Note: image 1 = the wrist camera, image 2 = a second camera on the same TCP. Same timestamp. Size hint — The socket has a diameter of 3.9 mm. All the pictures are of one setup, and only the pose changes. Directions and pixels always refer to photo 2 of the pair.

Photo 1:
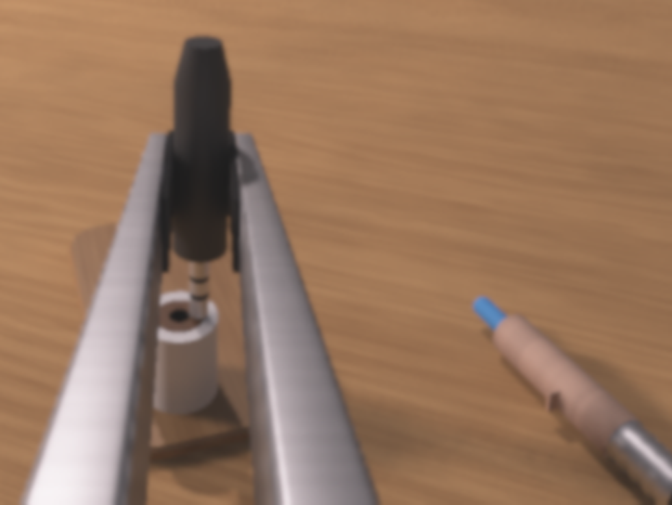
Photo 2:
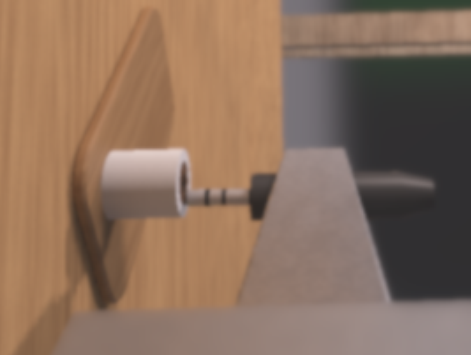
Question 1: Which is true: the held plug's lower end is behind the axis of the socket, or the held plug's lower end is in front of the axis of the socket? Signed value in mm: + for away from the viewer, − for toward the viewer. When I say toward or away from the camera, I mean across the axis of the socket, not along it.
2

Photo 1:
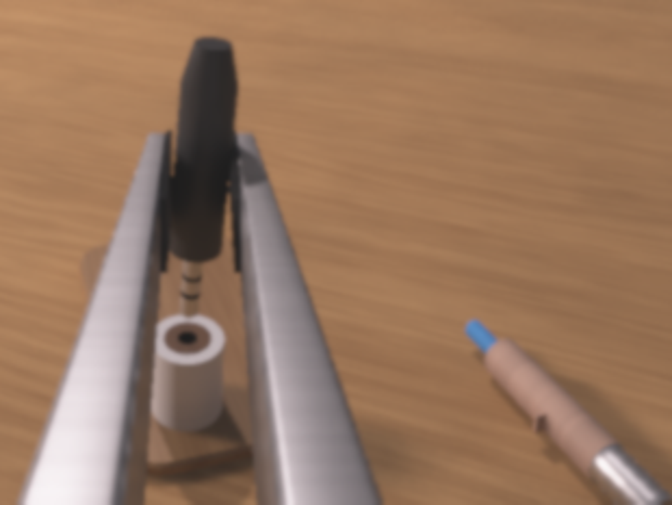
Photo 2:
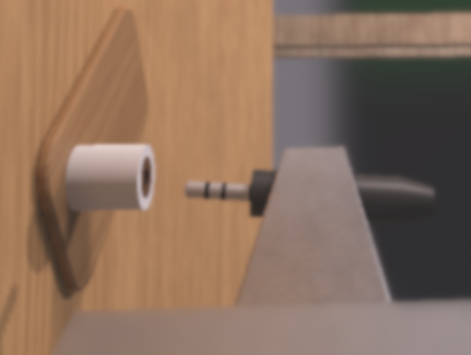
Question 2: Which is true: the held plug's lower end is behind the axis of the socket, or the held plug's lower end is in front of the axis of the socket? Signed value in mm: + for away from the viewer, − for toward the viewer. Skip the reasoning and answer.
-5
